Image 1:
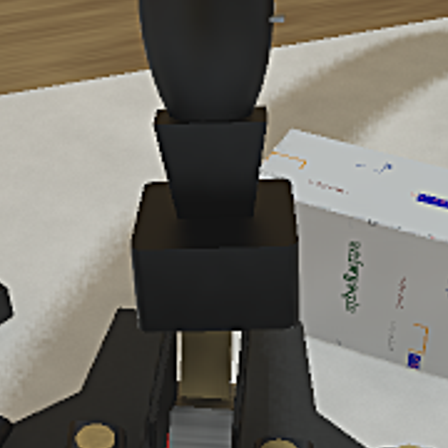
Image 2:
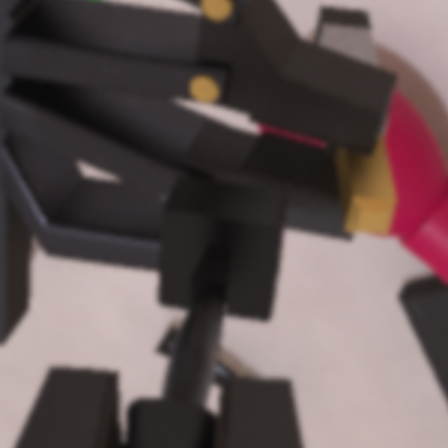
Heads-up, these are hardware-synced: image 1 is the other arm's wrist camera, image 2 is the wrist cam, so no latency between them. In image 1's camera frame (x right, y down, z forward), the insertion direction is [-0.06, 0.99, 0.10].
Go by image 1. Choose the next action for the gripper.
Tilt the held piece's back end 4.8° to the right and 8.1° away from the viewer, pivoting on its leading end. Twist it 2.7° clockwise, as seen from its back end. Move the held piece 1.3 mm to the left and 21.8 mm away from the viewer. Then slide it straight on.
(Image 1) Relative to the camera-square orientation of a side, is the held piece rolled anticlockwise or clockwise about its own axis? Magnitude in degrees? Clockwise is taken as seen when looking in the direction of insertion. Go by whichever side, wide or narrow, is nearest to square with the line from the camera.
Clockwise, 2.8°
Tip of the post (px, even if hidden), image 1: x=211, y=243
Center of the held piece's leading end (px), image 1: x=220, y=292
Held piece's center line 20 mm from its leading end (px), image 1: x=211, y=127
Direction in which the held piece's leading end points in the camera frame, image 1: [0.02, 0.97, 0.25]
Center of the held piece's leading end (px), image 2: x=227, y=230
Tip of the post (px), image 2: x=371, y=221
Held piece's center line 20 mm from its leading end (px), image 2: x=207, y=308
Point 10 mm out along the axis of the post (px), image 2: x=377, y=263
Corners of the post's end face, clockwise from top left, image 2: x=360, y=210, x=386, y=212, x=381, y=233, x=355, y=231
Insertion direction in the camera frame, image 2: [-0.02, -0.47, 0.88]
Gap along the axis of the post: 1.9 mm
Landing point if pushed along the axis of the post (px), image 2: x=227, y=222
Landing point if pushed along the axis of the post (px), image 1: x=219, y=307
